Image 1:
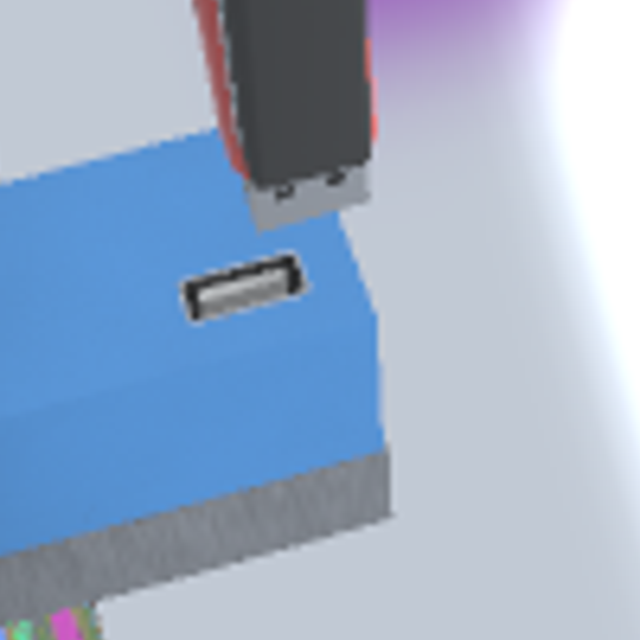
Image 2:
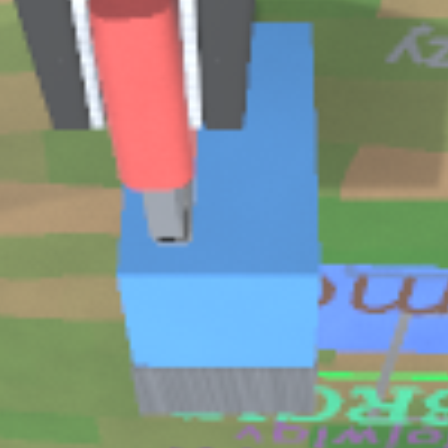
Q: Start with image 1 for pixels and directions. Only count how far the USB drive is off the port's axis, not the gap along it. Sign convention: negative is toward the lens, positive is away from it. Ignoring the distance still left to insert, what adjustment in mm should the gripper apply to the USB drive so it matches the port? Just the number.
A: -1.5
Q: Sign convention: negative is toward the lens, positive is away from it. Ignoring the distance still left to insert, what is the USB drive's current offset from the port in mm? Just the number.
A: 1.5
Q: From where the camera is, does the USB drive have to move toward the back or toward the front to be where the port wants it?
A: front
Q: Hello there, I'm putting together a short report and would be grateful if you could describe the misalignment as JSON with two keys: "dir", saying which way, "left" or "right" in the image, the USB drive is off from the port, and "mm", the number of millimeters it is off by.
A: {"dir": "right", "mm": 7.8}
